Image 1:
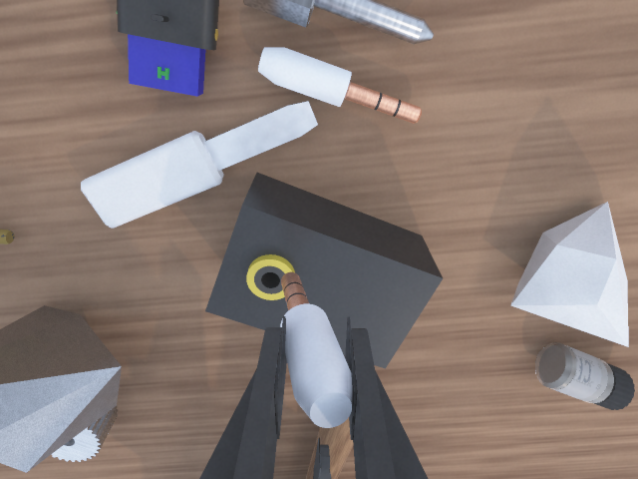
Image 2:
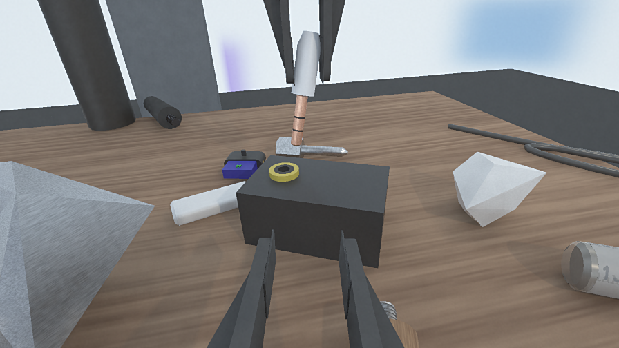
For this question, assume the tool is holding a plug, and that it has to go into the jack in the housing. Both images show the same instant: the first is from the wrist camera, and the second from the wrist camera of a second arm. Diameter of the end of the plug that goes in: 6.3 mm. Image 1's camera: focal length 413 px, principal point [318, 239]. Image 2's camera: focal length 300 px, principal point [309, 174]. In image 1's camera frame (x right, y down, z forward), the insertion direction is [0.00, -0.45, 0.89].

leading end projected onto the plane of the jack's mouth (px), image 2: [296, 162]
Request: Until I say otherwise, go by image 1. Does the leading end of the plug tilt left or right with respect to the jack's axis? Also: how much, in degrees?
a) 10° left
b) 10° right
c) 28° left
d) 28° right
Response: a
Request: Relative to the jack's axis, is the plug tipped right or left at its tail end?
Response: right
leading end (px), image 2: [295, 145]
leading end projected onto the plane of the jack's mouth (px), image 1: [292, 262]
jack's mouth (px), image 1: [270, 280]
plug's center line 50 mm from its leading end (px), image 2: [307, 56]
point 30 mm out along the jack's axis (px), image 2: [279, 120]
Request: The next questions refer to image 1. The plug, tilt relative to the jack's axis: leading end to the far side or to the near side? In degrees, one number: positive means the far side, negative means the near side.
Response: 10
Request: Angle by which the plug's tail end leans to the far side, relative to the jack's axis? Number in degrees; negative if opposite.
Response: -10
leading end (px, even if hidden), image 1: [290, 279]
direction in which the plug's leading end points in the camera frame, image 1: [-0.19, -0.32, 0.93]
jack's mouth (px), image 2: [283, 169]
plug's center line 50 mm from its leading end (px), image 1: [319, 371]
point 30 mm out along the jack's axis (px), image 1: [260, 333]
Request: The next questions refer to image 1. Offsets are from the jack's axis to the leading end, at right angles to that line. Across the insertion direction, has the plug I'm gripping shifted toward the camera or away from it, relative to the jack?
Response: It has shifted toward the camera.
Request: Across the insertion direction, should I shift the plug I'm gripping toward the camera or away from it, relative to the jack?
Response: I should shift it away from the camera.
